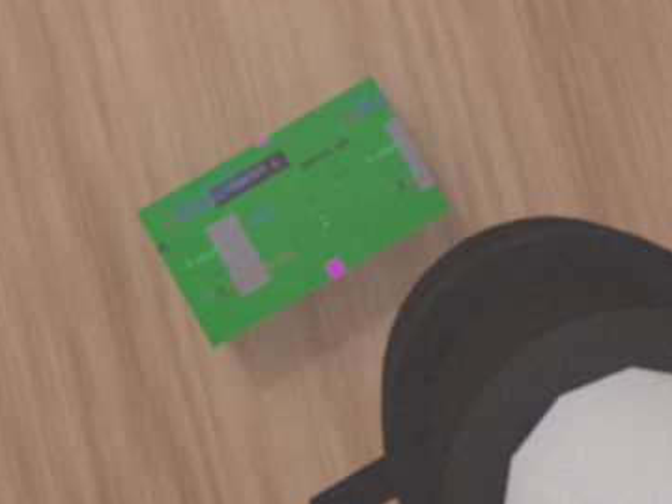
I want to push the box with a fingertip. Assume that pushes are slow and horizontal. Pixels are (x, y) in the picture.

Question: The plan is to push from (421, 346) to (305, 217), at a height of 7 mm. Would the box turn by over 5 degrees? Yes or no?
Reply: No
